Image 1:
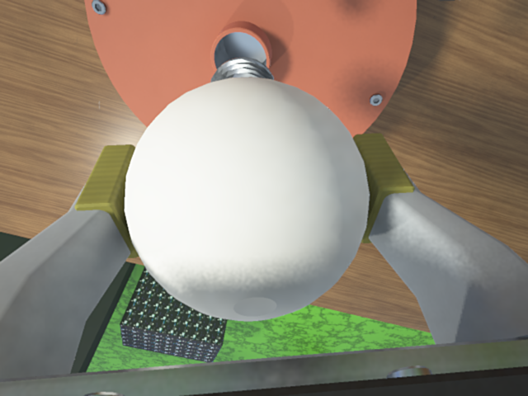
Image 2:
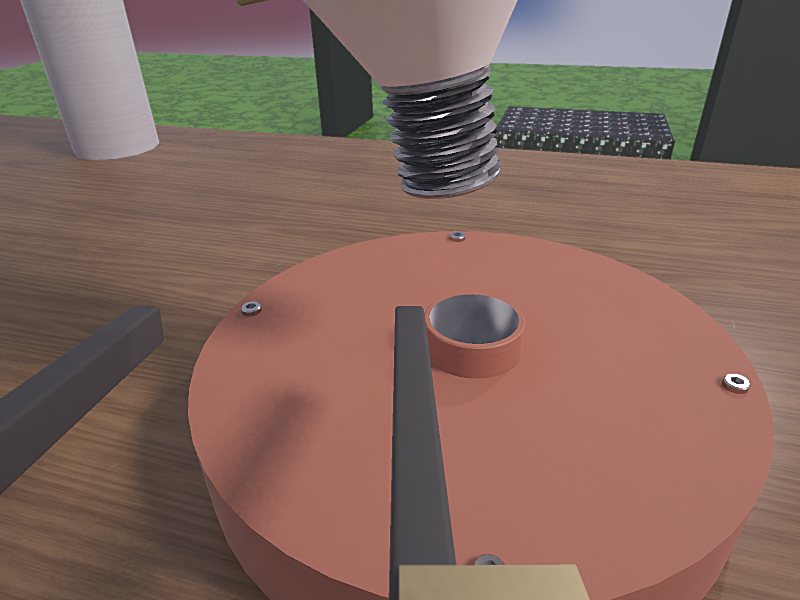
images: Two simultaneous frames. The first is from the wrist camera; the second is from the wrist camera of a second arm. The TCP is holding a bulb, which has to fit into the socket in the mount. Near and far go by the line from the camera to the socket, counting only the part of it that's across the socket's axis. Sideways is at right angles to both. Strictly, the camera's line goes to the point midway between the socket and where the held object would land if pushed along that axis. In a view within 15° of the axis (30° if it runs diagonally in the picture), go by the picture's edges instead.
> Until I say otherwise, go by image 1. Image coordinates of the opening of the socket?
x=240, y=61
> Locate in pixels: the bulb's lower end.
x=243, y=89
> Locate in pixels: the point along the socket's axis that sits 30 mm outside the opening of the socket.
x=229, y=87
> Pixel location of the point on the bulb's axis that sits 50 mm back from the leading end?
x=247, y=174
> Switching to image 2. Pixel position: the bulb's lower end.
x=450, y=180
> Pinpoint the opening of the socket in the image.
x=474, y=317
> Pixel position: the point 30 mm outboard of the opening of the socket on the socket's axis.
x=479, y=227
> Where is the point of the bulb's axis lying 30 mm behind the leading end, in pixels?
x=430, y=51
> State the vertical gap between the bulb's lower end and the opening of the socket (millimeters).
46.3 mm
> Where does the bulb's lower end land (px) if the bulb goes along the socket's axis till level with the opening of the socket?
x=446, y=330
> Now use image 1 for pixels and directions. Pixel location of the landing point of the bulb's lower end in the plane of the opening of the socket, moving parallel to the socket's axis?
x=257, y=47
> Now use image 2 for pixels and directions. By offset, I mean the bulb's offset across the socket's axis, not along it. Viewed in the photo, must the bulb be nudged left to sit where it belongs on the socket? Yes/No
No
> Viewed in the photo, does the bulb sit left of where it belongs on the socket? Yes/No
Yes
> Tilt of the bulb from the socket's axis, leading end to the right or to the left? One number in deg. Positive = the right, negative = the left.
+10
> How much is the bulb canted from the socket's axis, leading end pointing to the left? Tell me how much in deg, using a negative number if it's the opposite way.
-10
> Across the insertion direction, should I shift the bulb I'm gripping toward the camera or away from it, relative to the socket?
I should shift it away from the camera.
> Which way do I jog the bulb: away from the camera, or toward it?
away
